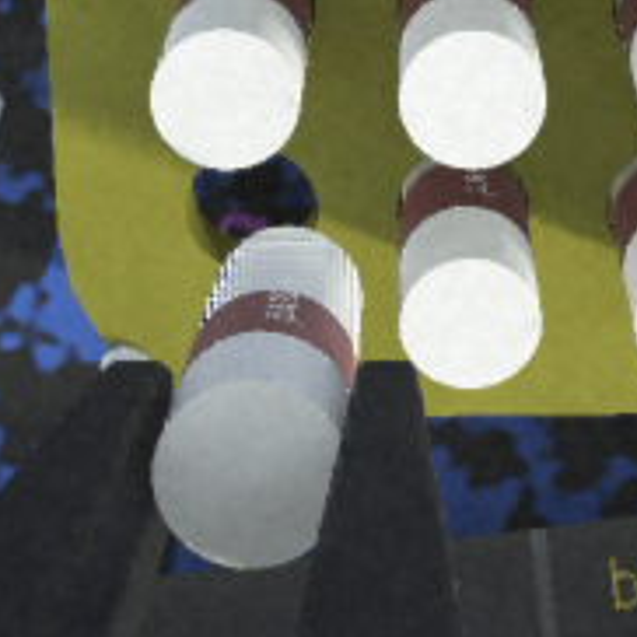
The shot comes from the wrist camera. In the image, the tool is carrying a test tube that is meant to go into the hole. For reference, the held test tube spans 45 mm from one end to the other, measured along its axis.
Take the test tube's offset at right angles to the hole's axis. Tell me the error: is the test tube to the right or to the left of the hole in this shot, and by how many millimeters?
To the right, 4.0 millimeters
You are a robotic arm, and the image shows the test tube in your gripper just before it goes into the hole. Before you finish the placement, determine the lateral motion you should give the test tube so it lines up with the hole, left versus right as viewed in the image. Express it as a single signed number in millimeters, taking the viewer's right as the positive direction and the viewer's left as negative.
-4.0 mm
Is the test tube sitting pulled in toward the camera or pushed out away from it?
Pulled in toward the camera, 4.9 mm.
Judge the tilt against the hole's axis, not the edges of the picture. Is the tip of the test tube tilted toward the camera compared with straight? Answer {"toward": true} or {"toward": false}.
{"toward": false}
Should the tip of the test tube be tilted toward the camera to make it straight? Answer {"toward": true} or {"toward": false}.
{"toward": true}
